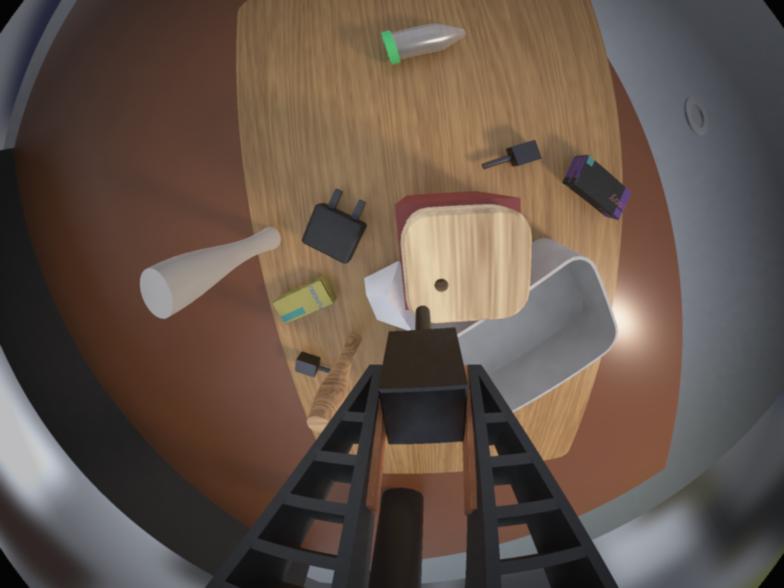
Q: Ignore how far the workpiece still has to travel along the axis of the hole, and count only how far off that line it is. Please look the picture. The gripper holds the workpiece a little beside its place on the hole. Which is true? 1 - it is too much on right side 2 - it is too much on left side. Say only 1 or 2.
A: 2
